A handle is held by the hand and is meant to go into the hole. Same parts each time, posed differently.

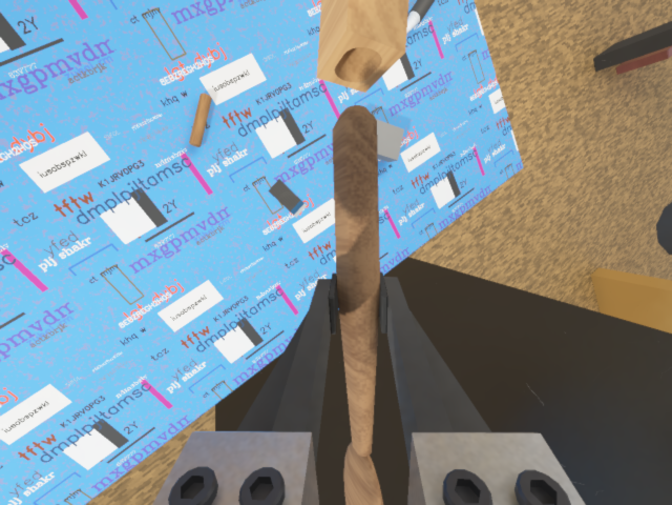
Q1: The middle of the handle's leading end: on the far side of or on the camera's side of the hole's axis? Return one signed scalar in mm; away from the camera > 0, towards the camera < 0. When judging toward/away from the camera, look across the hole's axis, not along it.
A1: -4.2

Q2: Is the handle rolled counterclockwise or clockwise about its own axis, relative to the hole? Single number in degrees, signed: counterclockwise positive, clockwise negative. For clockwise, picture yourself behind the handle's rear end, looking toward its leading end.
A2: 0

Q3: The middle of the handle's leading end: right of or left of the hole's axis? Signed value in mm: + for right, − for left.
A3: -0.3

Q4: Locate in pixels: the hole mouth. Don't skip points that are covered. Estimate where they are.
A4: [357, 66]

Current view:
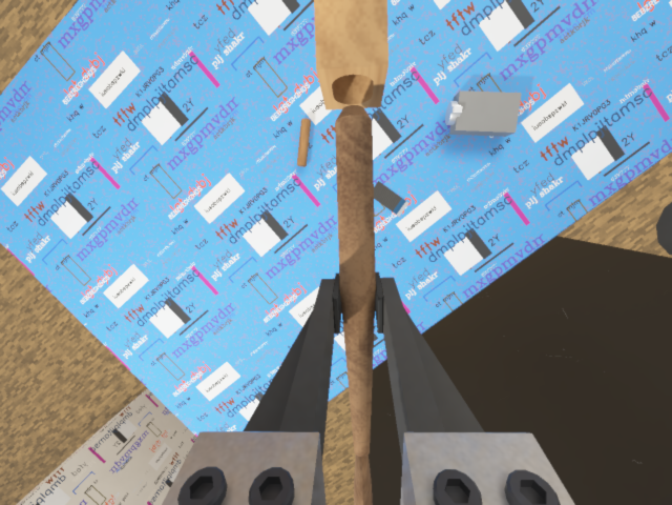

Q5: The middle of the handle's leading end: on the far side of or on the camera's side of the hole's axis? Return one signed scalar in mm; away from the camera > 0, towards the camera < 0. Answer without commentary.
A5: 0.0

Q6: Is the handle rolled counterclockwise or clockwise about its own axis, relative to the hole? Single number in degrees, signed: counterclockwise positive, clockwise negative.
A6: 0

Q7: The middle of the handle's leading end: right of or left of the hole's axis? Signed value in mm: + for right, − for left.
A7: 0.0

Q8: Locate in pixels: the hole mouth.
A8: [352, 91]

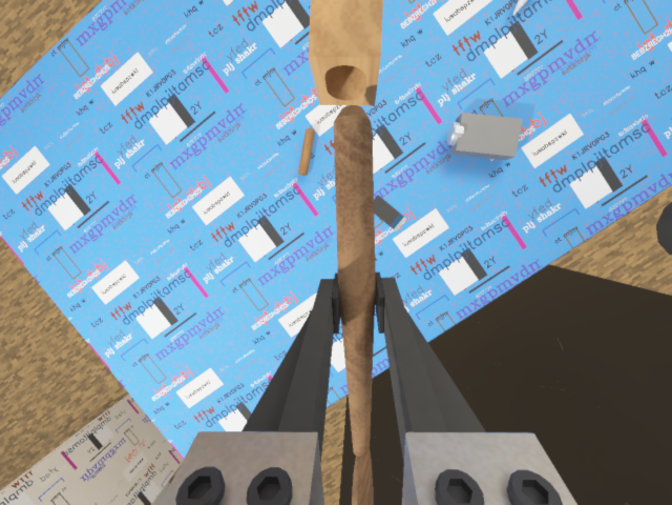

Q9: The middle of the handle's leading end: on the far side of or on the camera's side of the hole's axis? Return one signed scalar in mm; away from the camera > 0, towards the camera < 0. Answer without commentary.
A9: 0.6

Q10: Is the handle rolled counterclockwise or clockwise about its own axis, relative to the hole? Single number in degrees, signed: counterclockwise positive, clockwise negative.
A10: 8

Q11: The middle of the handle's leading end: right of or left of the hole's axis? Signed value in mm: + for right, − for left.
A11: 2.5

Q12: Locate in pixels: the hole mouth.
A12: [345, 84]

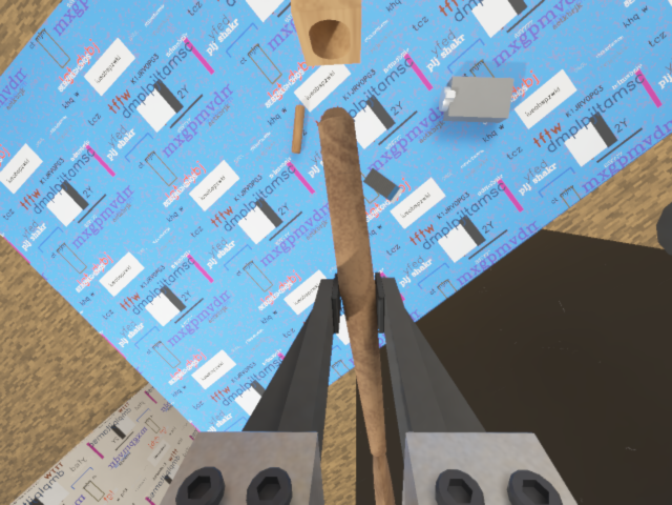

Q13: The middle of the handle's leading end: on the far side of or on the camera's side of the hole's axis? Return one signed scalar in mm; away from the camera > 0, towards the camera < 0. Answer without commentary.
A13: -1.7

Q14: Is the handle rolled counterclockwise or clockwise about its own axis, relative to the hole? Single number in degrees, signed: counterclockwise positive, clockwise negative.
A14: 0

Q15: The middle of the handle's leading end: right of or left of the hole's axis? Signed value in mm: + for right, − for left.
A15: 0.8

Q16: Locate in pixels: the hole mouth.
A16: [330, 41]

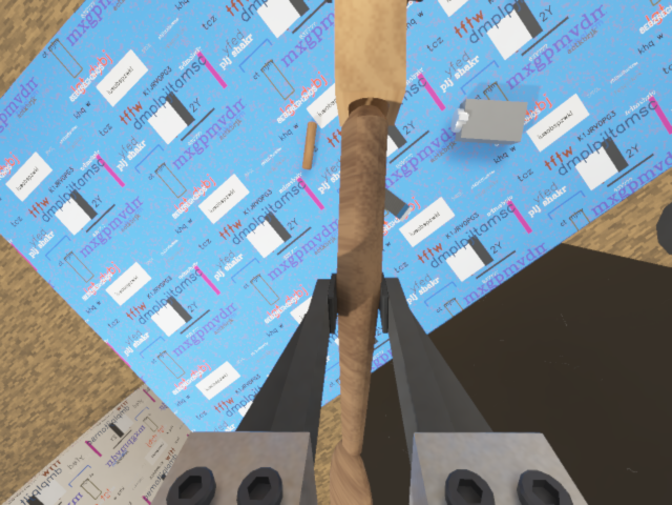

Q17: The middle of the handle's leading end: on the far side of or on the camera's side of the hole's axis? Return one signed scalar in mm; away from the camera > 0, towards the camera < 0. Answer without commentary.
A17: -1.8

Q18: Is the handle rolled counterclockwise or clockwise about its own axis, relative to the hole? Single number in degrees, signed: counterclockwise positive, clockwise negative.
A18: -30

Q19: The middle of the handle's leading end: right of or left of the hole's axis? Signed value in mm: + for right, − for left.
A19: -1.1

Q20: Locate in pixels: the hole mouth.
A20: [368, 111]

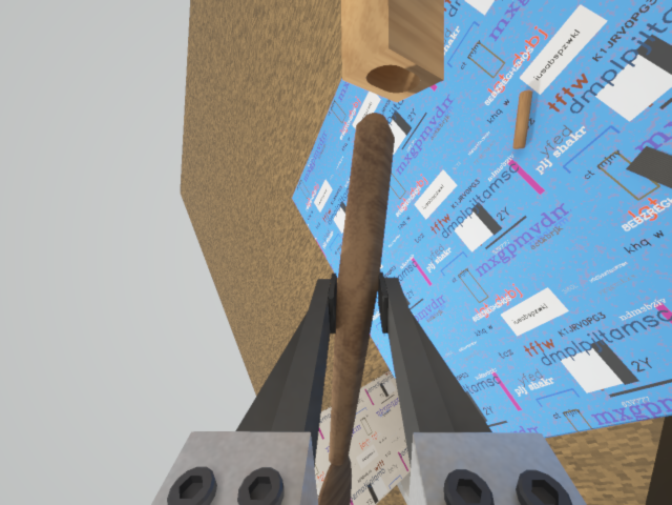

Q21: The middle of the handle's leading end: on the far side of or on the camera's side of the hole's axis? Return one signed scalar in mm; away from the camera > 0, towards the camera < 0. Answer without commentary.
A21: 4.2

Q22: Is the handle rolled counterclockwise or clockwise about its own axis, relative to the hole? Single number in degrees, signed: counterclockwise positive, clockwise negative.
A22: -27

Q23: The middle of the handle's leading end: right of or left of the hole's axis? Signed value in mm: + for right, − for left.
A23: -5.1

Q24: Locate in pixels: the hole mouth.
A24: [393, 80]

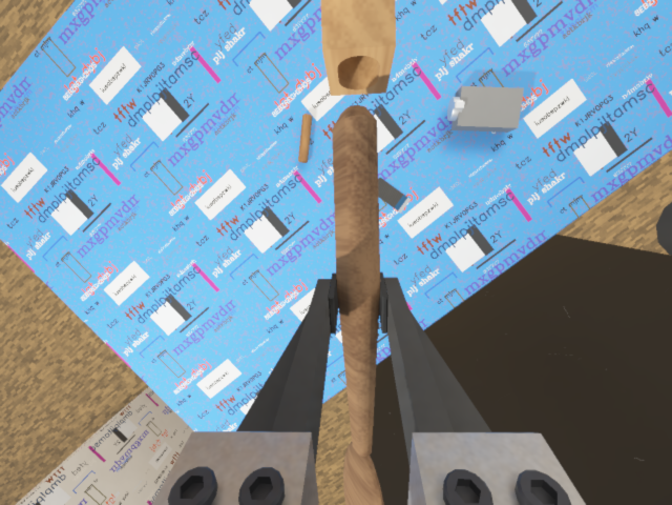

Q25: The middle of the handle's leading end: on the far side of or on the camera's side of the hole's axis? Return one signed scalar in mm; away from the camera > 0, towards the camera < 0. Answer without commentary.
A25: 0.9

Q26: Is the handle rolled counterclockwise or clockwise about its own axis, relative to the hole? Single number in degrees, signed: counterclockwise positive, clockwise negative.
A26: -27

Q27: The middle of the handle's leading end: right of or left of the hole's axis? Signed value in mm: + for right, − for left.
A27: -1.8

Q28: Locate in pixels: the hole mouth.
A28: [358, 74]

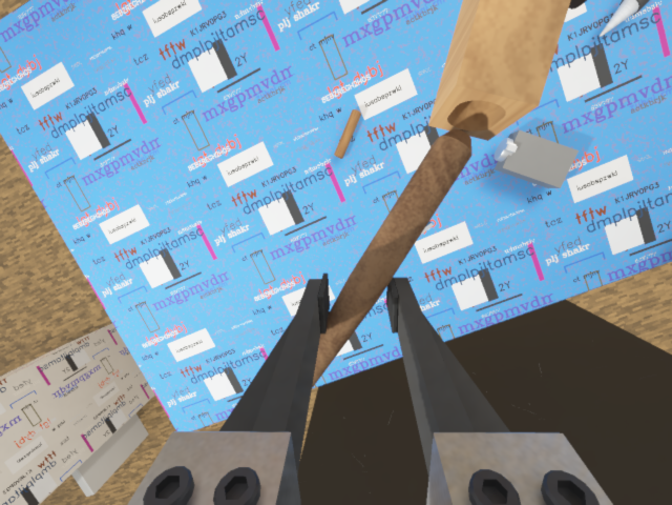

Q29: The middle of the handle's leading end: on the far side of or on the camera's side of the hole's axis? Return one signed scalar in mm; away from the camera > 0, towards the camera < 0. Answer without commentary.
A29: 8.8

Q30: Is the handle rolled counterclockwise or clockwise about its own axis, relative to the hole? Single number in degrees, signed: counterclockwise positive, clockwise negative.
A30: 1

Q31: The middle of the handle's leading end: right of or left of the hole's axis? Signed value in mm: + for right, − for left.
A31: -2.4

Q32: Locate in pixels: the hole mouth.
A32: [474, 117]
